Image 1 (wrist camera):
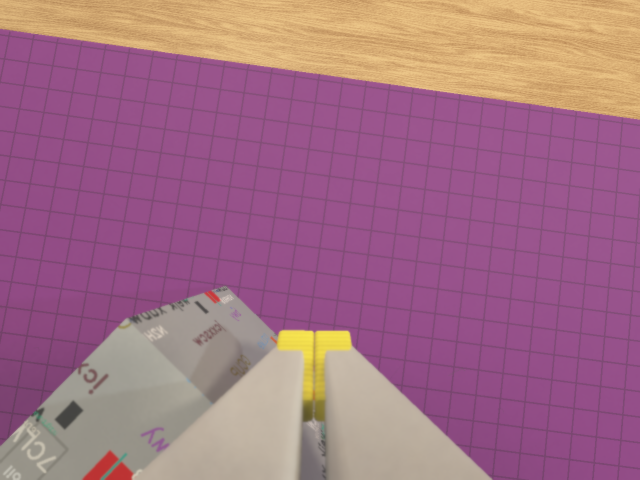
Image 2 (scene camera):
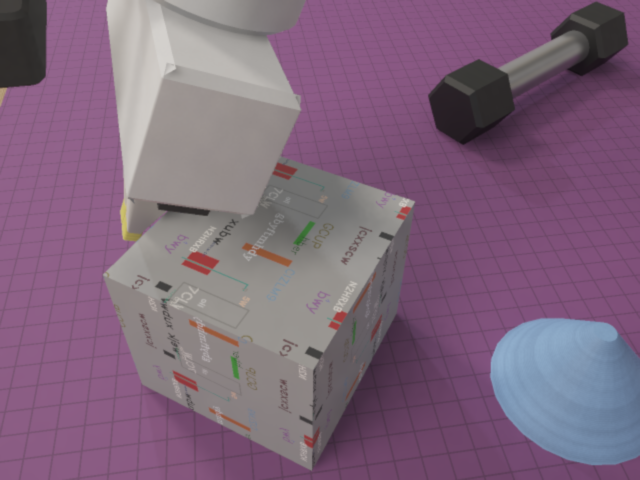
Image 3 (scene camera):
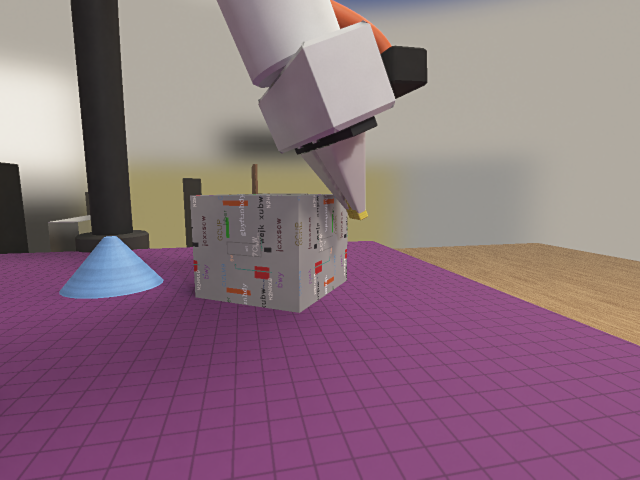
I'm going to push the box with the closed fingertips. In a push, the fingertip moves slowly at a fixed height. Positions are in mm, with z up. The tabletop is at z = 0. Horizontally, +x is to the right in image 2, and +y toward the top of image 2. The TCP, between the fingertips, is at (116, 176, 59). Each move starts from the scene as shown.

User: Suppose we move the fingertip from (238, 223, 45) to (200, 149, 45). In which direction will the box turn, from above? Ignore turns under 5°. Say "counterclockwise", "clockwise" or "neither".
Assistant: clockwise

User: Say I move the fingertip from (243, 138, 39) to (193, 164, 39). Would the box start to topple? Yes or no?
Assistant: No

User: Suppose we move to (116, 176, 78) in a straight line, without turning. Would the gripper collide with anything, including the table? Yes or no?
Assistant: No
